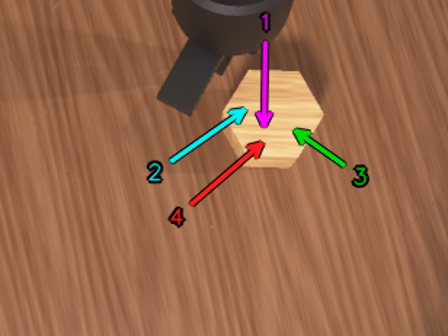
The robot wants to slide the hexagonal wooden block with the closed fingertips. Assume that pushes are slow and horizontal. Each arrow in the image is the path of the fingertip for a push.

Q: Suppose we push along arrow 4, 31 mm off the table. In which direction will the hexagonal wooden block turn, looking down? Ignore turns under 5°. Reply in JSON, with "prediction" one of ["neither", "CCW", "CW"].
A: {"prediction": "CCW"}
